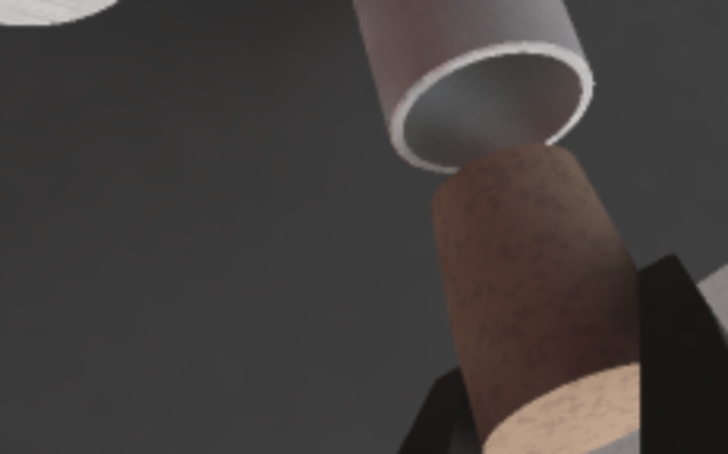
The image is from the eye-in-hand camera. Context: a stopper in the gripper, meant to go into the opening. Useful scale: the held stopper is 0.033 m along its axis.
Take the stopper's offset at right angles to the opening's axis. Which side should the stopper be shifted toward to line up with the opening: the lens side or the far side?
the lens side

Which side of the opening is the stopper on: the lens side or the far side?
the far side

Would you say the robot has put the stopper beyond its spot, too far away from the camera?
Yes

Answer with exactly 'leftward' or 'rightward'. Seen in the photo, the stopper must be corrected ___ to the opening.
rightward
